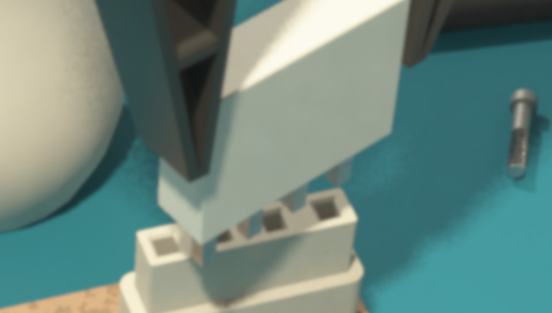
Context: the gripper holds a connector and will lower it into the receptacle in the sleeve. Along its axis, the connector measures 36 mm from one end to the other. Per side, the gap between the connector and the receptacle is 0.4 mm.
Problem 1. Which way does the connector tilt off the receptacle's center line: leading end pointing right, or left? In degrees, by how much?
Right, 1°
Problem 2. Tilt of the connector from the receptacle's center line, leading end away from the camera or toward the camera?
Away
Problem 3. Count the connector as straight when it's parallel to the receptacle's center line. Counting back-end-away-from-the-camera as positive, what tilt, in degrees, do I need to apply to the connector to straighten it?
2 degrees
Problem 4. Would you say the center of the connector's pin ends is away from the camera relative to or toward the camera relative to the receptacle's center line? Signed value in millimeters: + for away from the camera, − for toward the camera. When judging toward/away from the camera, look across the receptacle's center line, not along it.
-3
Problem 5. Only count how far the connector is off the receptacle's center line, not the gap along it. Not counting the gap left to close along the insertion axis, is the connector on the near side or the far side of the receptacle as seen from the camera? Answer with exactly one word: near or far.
near
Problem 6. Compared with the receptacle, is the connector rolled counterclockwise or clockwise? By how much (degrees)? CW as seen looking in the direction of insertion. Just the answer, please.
Counterclockwise, 20°
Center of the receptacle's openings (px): (247, 226)
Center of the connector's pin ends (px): (271, 217)
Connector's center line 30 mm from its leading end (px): (285, 63)
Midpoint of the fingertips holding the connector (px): (284, 97)
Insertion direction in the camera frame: [0.00, 0.65, 0.76]
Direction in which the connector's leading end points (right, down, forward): [0.02, 0.63, 0.78]
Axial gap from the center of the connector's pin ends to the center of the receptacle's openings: 6 mm
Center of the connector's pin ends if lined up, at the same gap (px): (250, 199)
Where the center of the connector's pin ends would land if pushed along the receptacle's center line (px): (268, 244)
